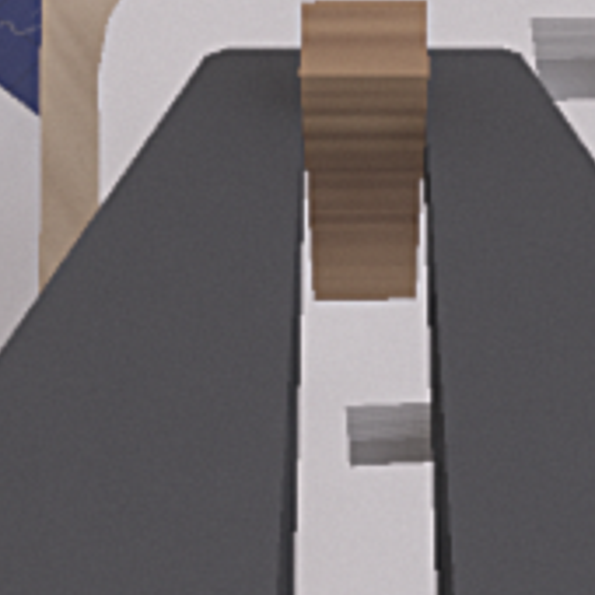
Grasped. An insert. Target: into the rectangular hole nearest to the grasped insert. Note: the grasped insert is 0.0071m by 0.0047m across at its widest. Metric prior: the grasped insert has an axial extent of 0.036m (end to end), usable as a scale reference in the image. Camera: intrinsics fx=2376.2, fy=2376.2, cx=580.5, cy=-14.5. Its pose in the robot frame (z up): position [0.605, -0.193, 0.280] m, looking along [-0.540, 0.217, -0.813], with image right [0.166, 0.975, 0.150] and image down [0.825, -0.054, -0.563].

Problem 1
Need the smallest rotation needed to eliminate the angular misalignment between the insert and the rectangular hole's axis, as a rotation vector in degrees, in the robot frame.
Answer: [-5, -6, 0]
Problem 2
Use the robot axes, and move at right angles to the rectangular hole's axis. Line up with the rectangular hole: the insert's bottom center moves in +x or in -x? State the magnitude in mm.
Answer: -x, 2.4 mm
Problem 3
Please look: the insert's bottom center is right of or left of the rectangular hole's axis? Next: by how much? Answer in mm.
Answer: left, 4.5 mm
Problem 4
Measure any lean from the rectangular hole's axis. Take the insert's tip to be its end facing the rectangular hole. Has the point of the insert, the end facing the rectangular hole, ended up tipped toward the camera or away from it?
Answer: Away from it
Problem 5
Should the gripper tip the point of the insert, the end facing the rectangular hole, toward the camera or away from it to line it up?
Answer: Toward the camera
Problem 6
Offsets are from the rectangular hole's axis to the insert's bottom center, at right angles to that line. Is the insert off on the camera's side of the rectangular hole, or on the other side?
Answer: the camera's side
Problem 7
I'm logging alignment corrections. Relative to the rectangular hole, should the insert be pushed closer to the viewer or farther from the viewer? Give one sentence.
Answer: It should be pushed farther from the viewer.
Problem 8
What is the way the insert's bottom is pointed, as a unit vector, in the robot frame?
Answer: [-0.11, 0.09, -0.99]
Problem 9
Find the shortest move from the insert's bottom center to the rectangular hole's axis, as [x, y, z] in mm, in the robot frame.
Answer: [-2.4, 5.4, 0.0]
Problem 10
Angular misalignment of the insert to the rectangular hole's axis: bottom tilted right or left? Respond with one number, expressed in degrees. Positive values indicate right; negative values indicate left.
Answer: 3
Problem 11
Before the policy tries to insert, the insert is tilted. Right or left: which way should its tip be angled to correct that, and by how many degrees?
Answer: Left, 3 degrees
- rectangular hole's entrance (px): (394, 433)
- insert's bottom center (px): (364, 268)
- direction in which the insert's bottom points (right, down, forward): [-0.08, 0.47, 0.88]
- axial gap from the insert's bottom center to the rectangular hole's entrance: 34.6 mm
